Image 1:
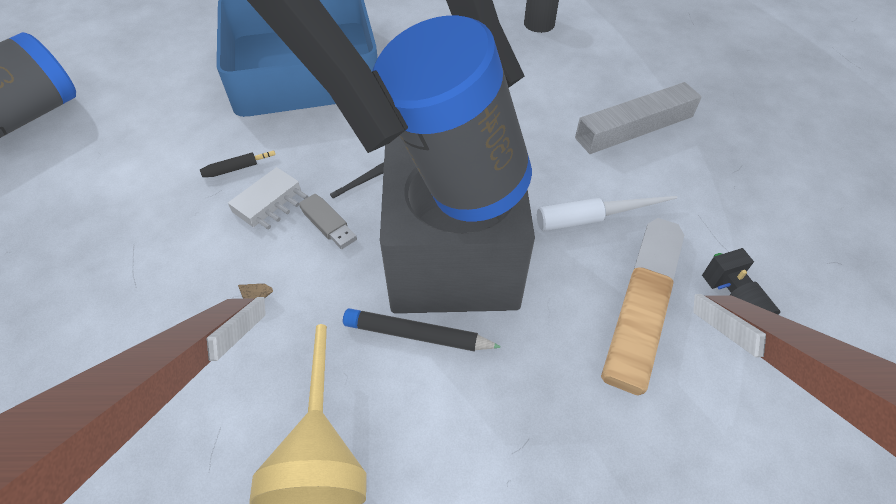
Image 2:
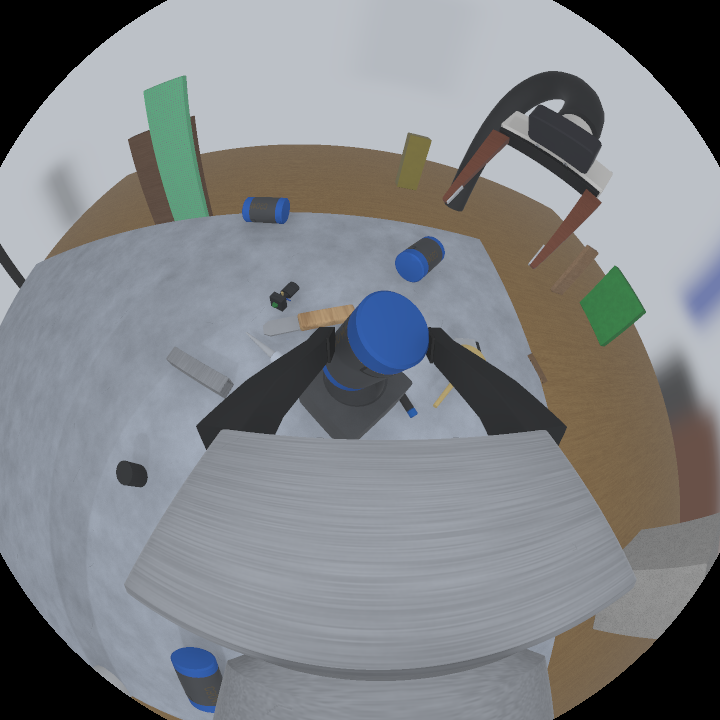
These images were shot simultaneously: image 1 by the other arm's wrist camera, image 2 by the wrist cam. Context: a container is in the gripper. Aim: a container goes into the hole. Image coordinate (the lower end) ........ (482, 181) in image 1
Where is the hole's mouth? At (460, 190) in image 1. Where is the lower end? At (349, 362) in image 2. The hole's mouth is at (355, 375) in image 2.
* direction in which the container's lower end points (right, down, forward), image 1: [0.30, 0.51, 0.80]
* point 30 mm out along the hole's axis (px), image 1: (461, 147)
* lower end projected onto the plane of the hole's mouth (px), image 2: (348, 365)
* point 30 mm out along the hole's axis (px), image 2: (360, 359)
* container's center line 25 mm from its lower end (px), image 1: (468, 149)
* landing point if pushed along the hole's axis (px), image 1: (481, 191)
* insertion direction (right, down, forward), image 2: [-0.14, 0.47, 0.87]
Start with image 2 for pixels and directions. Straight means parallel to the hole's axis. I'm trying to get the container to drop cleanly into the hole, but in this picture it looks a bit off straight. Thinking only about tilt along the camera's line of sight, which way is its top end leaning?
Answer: Toward the camera
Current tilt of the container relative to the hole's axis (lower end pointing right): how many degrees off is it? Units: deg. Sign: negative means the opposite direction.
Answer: -17
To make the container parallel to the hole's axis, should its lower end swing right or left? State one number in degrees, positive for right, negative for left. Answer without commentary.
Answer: 17
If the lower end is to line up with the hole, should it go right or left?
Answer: right
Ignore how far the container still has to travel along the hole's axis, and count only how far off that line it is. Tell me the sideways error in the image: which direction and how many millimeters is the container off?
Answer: Left, 8 mm
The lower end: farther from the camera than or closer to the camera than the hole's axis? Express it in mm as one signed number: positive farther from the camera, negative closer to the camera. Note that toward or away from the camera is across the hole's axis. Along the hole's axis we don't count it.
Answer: 7
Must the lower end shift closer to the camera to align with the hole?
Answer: yes
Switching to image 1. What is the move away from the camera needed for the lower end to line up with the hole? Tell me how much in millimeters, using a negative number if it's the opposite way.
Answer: 0
